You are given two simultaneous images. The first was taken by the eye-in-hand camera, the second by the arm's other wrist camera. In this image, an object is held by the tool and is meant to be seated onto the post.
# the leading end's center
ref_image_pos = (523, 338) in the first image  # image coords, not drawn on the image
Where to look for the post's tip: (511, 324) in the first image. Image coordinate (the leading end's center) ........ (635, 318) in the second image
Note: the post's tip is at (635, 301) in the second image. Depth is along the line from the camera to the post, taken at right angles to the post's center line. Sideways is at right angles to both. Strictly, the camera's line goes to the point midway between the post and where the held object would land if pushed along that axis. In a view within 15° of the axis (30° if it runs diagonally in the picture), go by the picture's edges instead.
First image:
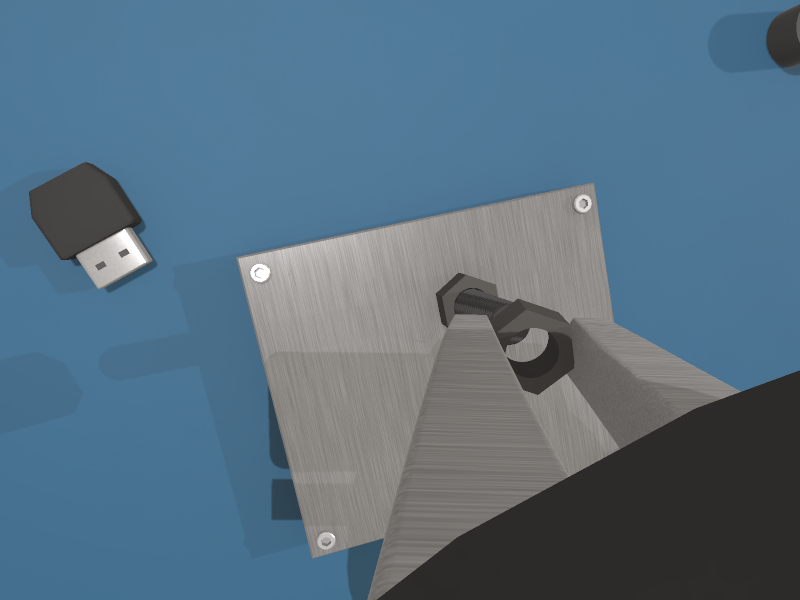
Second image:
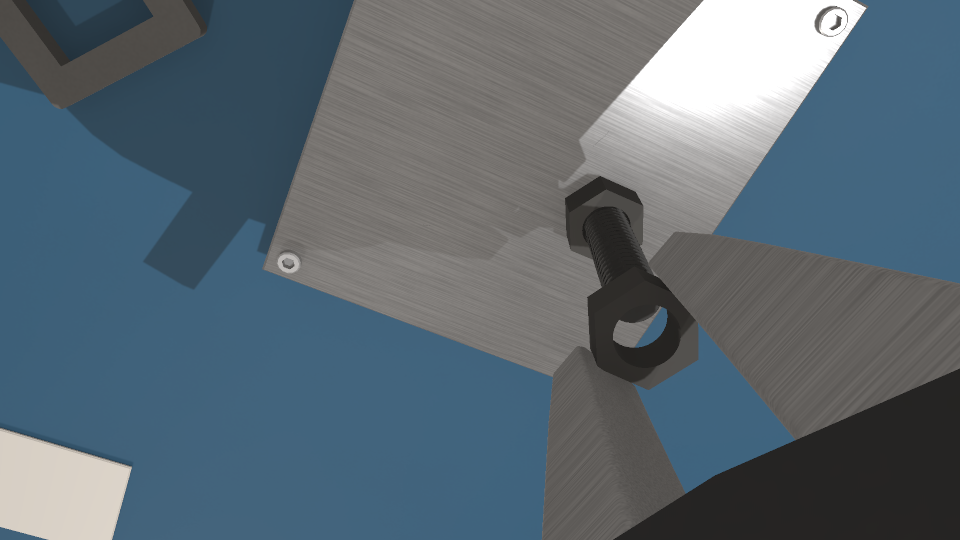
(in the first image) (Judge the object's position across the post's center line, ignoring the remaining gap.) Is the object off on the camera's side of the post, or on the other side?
the other side

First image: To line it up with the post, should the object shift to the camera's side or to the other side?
the camera's side
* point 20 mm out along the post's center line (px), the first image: (548, 341)
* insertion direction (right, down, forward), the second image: [0.00, -0.48, 0.88]
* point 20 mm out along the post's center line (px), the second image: (662, 368)

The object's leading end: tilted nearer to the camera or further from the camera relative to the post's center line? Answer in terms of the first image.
further
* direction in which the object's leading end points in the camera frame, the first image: [0.02, -0.27, 0.96]
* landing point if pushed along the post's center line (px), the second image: (627, 296)
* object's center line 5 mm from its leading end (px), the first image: (528, 347)
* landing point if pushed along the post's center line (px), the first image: (511, 332)

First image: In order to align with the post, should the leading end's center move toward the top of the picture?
yes

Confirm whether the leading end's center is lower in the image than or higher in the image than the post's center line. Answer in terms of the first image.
lower
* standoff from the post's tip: 7 mm

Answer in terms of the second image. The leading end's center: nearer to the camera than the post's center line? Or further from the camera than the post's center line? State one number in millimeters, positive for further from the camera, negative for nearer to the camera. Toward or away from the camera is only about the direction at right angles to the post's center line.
-2

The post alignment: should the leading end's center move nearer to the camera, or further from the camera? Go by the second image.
further

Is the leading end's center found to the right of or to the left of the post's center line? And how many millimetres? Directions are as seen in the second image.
left, 1 mm
